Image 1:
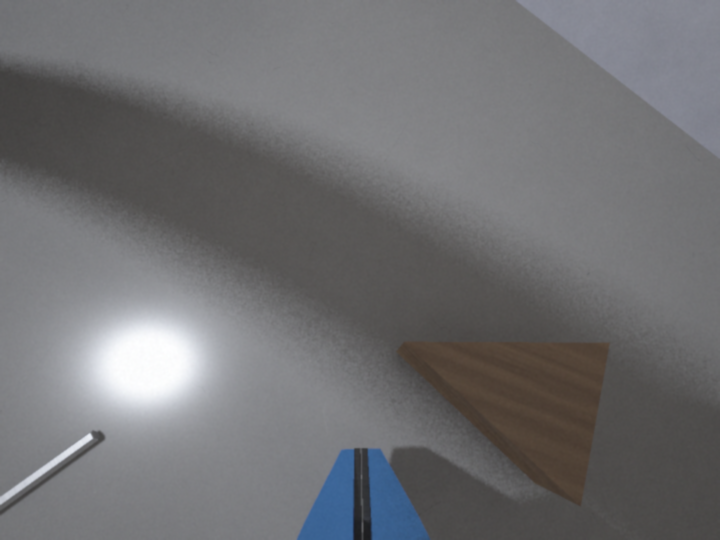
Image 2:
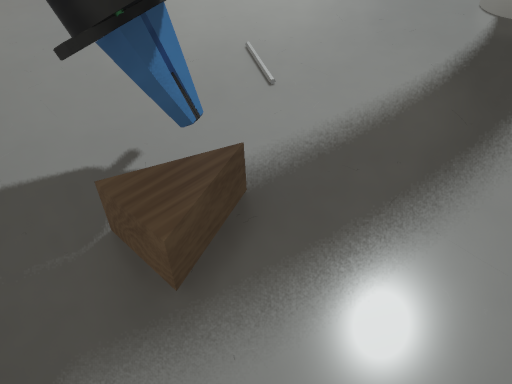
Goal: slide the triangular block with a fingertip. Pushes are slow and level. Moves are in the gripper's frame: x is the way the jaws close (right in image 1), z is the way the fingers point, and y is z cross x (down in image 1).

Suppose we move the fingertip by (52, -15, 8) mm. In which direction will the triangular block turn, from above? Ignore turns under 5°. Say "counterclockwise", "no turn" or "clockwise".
no turn

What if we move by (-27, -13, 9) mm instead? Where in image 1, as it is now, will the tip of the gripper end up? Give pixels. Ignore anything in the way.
(286, 412)
